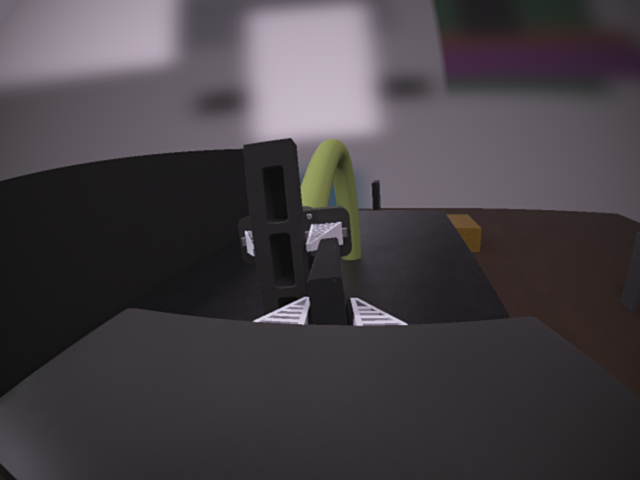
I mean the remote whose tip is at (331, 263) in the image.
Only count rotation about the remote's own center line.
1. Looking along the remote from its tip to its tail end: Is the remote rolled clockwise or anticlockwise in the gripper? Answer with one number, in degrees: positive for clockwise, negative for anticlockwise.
8
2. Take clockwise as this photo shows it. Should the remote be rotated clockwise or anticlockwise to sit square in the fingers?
Clockwise
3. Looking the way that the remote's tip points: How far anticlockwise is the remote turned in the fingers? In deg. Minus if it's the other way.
8
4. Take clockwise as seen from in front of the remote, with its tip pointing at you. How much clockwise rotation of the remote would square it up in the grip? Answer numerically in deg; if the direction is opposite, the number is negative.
-8
